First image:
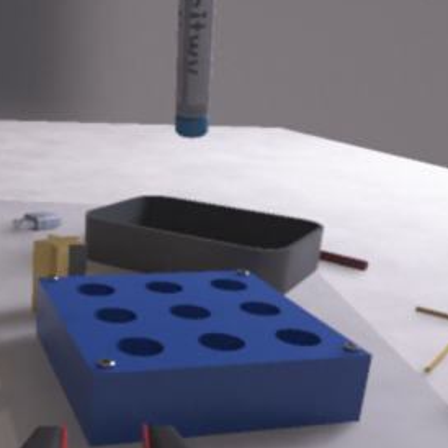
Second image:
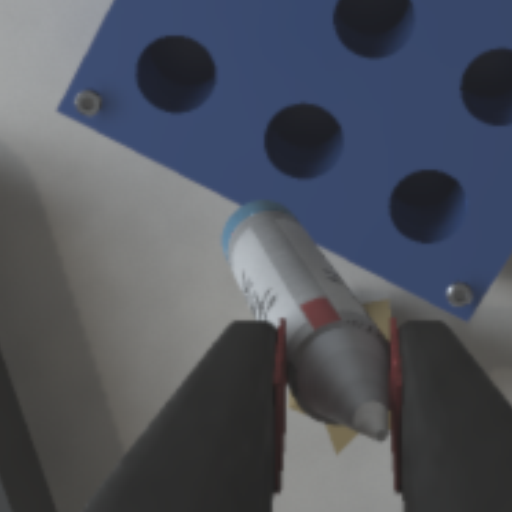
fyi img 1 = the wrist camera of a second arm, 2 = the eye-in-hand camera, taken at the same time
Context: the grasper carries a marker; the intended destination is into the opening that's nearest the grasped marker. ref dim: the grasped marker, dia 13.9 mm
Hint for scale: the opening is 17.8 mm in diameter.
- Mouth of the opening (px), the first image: (163, 287)
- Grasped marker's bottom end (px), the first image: (191, 133)
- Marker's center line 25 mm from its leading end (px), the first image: (193, 72)
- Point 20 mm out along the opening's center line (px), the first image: (167, 244)
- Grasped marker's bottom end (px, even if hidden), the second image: (261, 237)
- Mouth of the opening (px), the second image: (303, 141)
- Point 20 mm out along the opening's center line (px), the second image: (301, 169)
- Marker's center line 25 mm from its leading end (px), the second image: (285, 278)
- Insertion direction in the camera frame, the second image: [0.00, -0.27, 0.96]
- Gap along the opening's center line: 67.7 mm
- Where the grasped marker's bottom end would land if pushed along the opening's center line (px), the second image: (277, 128)
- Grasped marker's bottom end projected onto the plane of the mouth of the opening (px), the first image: (177, 286)
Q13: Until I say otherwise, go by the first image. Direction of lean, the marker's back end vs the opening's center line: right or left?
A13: Left
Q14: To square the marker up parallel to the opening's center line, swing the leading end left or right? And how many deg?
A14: 3° left
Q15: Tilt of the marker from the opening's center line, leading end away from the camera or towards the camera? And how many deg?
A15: 13° away
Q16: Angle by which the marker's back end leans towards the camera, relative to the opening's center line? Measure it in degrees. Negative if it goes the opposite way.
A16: 13
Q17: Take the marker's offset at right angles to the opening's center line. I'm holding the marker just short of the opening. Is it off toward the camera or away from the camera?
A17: It's off away from the camera.
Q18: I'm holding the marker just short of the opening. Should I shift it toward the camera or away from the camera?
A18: I should shift it toward the camera.
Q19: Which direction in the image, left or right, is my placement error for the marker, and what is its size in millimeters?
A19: Right, 6.1 mm
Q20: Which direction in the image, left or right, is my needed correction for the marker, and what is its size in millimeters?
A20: Left, 6.1 mm
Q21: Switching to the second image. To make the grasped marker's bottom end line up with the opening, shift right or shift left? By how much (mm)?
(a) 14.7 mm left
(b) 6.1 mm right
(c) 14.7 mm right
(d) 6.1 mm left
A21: b
